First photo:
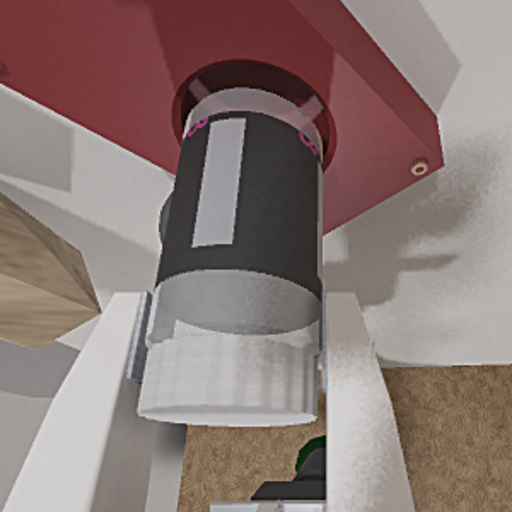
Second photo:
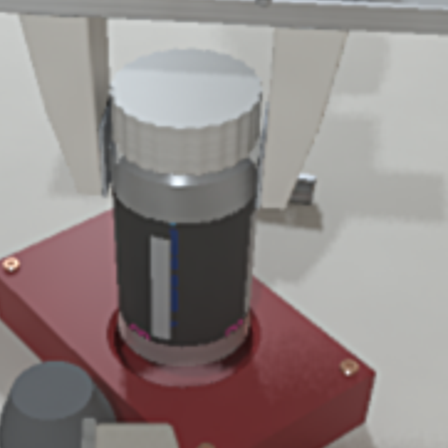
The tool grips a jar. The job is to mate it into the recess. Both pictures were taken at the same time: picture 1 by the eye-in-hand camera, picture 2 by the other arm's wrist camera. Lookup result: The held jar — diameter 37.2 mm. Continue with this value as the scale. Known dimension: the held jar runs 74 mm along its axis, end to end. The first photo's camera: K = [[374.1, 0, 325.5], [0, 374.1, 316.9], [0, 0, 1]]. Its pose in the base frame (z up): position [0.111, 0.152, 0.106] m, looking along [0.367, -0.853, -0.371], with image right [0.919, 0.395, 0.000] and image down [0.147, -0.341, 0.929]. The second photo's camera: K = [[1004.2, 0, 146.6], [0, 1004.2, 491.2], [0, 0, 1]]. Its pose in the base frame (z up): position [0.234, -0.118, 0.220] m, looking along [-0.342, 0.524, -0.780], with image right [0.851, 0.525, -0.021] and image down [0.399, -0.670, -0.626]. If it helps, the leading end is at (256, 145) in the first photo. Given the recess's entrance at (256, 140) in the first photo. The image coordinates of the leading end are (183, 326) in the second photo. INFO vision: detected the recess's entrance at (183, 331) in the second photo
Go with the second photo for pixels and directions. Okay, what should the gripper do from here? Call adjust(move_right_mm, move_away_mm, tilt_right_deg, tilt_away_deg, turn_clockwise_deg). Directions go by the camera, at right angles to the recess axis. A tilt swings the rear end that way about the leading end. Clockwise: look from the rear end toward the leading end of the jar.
adjust(0.0, 0.0, 0, 0, 0)
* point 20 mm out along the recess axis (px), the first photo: (251, 197)
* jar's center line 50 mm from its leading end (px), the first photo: (241, 311)
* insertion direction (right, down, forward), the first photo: [0.00, -0.93, 0.37]
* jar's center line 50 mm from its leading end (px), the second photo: (185, 175)
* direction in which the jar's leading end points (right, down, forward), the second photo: [0.02, 0.63, 0.78]
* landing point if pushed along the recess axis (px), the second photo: (183, 331)
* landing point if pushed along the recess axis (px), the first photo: (256, 140)
